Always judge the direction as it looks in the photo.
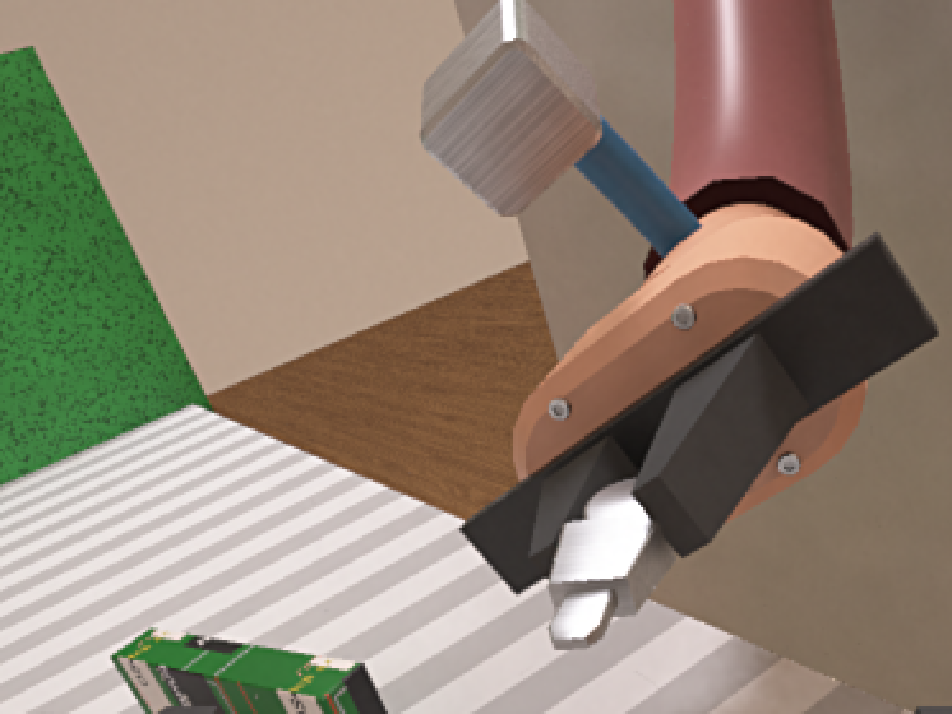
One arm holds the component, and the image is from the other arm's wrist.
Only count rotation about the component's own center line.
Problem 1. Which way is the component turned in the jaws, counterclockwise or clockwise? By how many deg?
clockwise, 25°

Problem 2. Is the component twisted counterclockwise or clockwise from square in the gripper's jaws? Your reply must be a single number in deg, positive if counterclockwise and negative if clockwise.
-25
